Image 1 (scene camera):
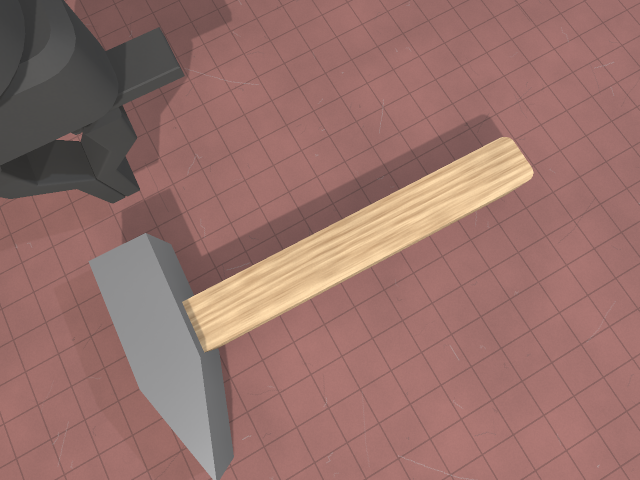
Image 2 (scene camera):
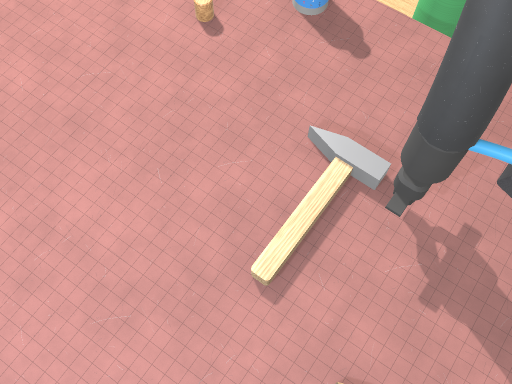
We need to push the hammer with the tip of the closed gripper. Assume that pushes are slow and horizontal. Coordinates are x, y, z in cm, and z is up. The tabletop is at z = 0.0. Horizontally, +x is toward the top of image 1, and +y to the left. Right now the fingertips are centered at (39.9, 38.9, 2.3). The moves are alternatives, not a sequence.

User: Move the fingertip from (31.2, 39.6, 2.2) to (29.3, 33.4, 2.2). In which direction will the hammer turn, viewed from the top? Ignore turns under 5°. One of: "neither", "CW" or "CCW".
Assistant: CCW

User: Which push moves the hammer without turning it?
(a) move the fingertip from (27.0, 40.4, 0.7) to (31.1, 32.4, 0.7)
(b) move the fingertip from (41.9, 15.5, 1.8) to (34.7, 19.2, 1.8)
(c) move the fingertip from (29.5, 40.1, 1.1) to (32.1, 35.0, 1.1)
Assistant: (c)

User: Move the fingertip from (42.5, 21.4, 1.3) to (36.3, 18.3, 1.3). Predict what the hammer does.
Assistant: It slides, and turns clockwise by about 20° (seen from above).

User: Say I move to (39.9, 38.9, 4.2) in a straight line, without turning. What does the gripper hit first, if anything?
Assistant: Nothing

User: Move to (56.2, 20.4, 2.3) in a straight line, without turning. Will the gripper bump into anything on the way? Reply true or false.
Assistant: false

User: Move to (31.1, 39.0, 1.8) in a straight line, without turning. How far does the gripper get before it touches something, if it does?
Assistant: About 3.1 cm
